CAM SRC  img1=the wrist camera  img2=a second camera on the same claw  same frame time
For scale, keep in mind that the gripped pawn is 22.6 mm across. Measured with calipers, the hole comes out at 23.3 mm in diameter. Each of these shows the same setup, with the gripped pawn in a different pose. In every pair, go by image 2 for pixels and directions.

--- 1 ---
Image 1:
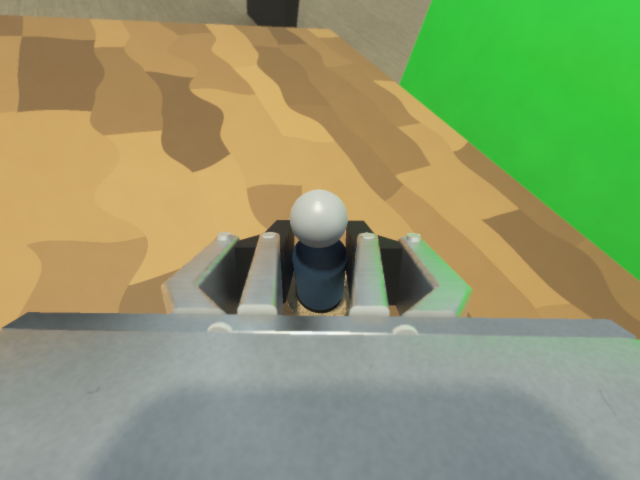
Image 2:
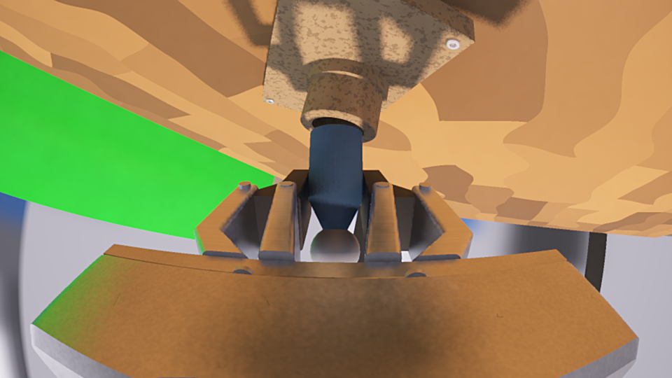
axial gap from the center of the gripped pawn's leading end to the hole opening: 2.2 mm

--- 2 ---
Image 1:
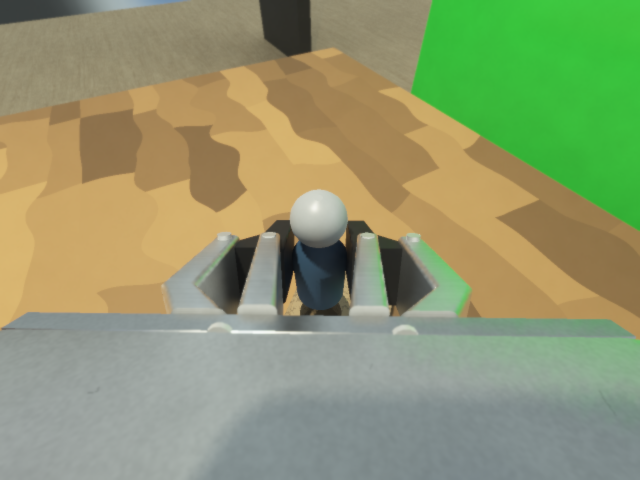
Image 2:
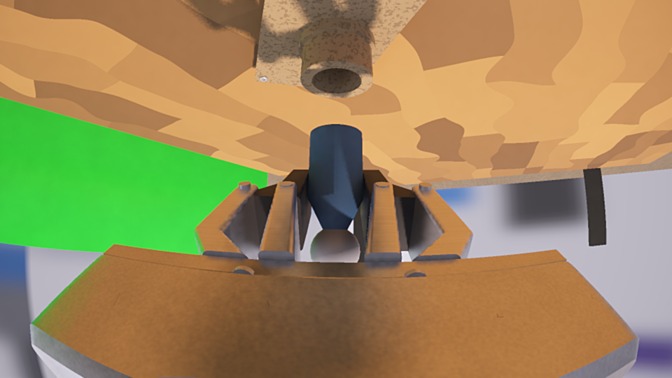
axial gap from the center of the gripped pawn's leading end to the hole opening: 26.4 mm
